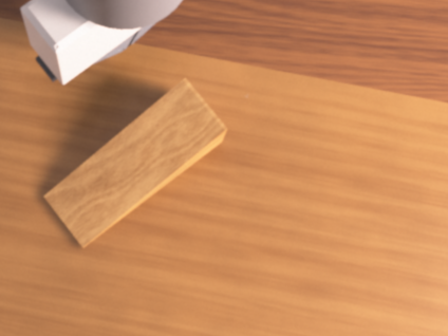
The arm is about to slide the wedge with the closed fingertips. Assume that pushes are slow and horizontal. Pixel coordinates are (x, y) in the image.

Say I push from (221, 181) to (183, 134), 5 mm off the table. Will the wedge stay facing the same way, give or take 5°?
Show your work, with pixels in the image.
In the image, it goes mostly up.
The center of mass is at (153, 150).
The push's line passes right of the center of mass.
Pushing up, right of the center of mass, turns it counterclockwise.
Answer: No
